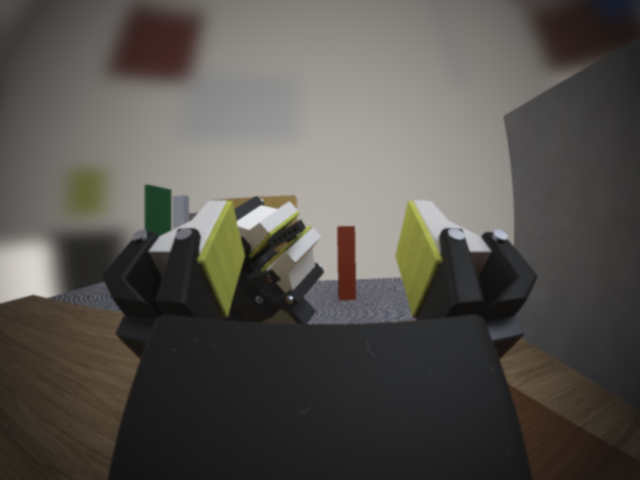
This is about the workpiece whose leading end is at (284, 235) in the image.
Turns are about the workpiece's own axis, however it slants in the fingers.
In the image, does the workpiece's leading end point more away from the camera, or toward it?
Toward

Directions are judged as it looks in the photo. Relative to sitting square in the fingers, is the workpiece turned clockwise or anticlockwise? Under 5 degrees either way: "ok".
Clockwise
